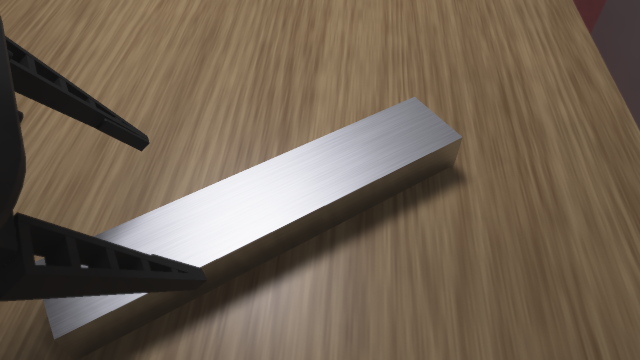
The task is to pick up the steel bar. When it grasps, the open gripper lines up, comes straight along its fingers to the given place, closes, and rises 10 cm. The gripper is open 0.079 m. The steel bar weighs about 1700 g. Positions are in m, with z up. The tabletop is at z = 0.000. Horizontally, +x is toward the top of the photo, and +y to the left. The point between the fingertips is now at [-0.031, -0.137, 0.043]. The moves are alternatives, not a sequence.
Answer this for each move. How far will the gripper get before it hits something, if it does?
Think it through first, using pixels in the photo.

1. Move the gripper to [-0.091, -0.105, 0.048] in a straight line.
Path of the gripper's tip: [168, 203] to [40, 328]
Height above the table: 0.043 m to 0.048 m
Nothing is in the way.
Answer: All the way

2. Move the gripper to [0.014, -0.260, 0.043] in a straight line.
Path of the gripper's tip: [168, 203] to [430, 134]
Height above the table: 0.043 m to 0.043 m
Nothing is in the way.
Answer: All the way

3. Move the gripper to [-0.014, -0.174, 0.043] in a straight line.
Path of the gripper's tip: [168, 203] to [254, 175]
Height above the table: 0.043 m to 0.043 m
Nothing is in the way.
Answer: All the way
